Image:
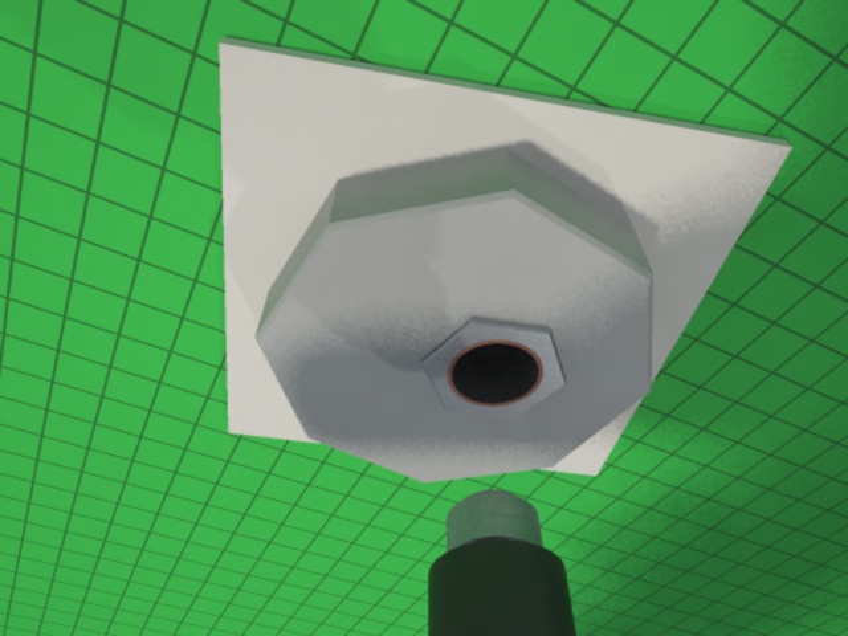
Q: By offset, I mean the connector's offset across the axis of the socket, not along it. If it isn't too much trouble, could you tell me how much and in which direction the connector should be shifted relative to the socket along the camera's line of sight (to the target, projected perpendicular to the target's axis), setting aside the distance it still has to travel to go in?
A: 13.6 mm toward the camera
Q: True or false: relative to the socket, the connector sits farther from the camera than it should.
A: True
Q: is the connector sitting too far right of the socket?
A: no
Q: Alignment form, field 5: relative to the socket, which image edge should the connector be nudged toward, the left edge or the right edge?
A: Right edge
